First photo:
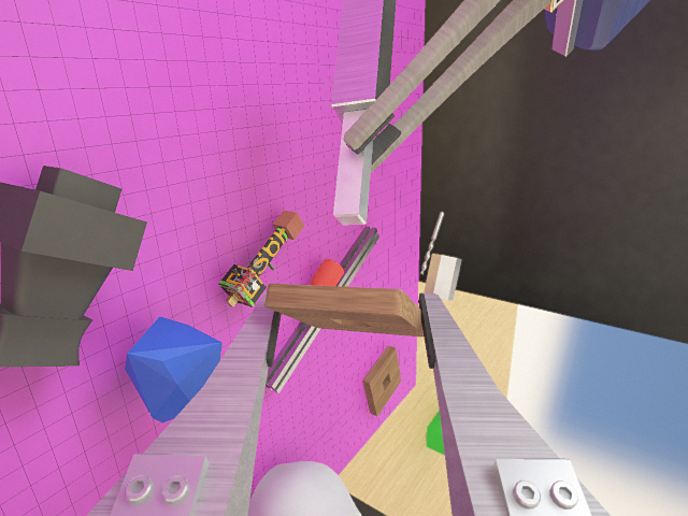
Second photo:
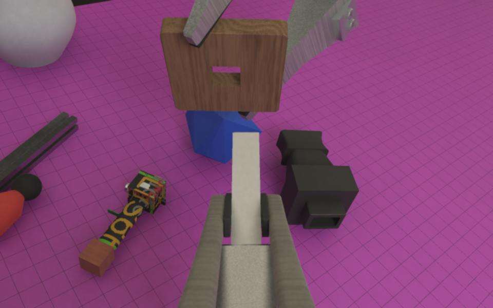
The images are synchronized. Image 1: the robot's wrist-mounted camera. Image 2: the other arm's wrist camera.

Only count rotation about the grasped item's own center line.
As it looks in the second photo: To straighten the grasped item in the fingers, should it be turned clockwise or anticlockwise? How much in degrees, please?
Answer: Anticlockwise, 19°
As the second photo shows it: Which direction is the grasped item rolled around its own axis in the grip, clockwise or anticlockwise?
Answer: Clockwise
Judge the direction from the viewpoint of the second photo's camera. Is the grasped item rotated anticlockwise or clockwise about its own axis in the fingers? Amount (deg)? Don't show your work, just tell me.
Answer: Clockwise, 19°
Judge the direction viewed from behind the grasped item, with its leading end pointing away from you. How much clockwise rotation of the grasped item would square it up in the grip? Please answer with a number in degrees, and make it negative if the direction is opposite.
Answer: 19
